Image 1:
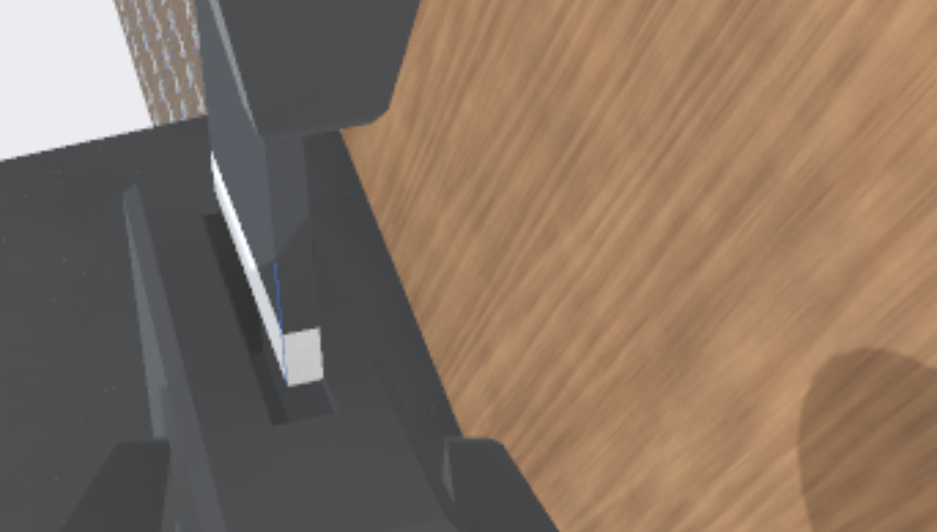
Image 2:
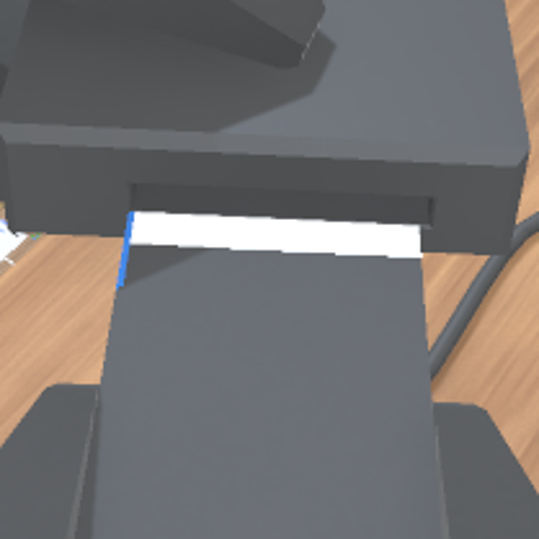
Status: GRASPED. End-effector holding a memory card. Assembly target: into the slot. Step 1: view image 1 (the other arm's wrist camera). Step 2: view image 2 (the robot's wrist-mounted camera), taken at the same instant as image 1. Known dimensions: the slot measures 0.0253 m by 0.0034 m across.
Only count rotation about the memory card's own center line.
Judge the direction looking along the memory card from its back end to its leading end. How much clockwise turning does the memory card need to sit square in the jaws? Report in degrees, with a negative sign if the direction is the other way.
0
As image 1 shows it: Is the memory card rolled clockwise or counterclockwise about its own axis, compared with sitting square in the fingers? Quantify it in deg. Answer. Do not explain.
0°
